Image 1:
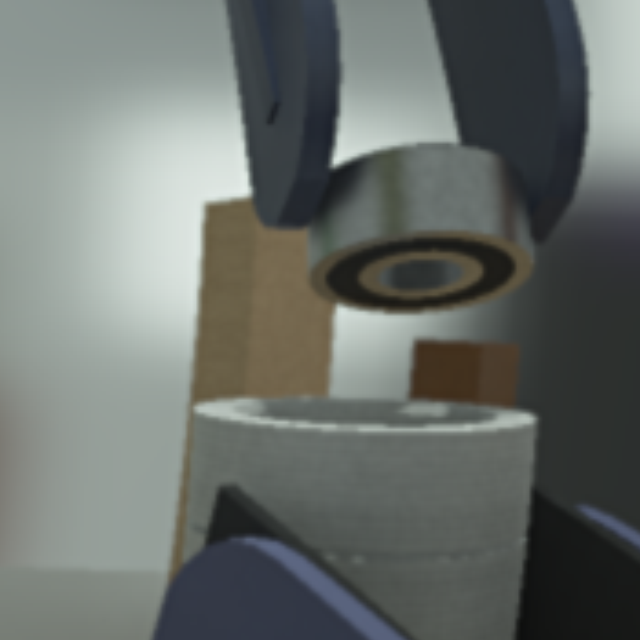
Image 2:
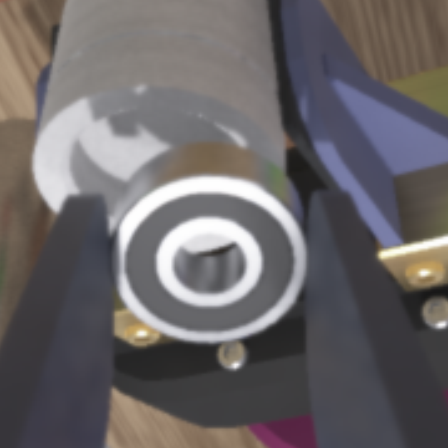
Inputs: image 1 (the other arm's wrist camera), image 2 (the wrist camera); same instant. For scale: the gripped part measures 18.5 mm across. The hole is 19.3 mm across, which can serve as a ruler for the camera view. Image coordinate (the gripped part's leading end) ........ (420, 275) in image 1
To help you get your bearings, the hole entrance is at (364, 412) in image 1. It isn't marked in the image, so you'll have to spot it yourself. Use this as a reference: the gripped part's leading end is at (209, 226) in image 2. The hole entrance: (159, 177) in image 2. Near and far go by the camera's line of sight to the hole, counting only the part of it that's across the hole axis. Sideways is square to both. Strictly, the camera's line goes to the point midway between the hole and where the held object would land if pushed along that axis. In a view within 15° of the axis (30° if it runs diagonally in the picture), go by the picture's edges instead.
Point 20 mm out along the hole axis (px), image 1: (368, 132)
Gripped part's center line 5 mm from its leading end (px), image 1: (417, 213)
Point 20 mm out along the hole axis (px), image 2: (143, 336)
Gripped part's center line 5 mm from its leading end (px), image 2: (209, 254)
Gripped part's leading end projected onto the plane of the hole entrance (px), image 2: (213, 152)
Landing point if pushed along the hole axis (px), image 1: (416, 407)
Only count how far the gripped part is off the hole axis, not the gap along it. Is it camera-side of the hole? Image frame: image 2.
Yes.
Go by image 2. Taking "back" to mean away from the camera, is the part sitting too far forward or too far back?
too far forward
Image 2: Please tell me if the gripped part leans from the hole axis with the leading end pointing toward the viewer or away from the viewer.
Away
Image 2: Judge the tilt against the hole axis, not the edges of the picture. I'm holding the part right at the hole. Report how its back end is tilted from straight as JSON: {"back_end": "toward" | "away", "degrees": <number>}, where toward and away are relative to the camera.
{"back_end": "toward", "degrees": 19}
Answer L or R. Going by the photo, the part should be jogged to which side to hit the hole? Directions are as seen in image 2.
L
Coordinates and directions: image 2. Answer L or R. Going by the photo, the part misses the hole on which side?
R
